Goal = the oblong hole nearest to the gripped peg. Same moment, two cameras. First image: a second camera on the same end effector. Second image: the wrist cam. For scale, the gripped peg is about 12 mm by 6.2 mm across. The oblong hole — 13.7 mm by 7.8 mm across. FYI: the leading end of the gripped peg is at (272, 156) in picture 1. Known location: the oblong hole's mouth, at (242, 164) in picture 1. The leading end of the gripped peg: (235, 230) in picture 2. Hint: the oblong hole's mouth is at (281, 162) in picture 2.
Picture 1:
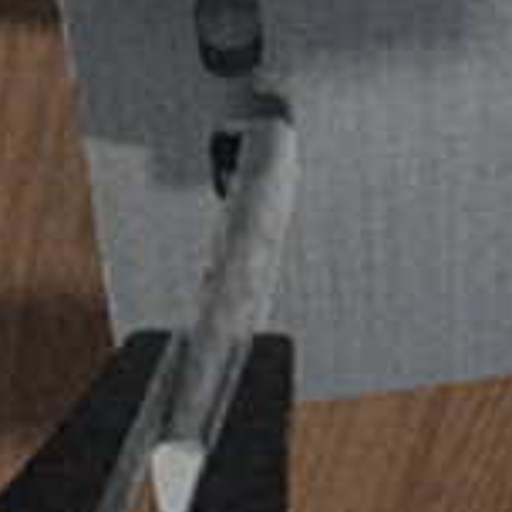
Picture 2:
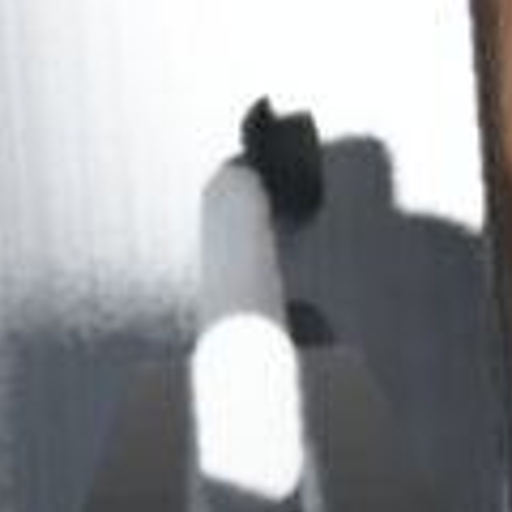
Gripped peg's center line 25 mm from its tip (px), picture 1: (235, 297)
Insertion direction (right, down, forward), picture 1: [-0.21, -0.53, 0.82]
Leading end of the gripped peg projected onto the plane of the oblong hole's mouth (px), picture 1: (268, 130)
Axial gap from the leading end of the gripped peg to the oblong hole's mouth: 6 mm
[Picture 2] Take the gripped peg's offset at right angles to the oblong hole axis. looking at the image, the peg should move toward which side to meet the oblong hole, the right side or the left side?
the right side
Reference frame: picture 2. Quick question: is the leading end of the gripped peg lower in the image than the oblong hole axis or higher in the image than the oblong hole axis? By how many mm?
5 mm lower
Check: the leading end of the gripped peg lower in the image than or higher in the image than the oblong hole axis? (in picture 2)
Lower
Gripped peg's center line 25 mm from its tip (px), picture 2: (240, 303)
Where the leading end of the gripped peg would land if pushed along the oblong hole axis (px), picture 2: (247, 214)
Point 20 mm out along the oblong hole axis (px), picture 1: (250, 266)
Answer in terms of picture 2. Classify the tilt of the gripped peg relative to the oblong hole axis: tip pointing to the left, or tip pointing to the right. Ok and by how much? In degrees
13° left
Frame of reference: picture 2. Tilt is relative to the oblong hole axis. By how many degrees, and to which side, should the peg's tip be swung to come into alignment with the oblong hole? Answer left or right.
13 degrees, right
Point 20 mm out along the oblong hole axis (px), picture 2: (239, 215)
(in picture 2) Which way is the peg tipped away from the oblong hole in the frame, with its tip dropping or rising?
dropping
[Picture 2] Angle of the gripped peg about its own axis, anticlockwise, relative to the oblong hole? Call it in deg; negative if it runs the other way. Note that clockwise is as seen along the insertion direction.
0
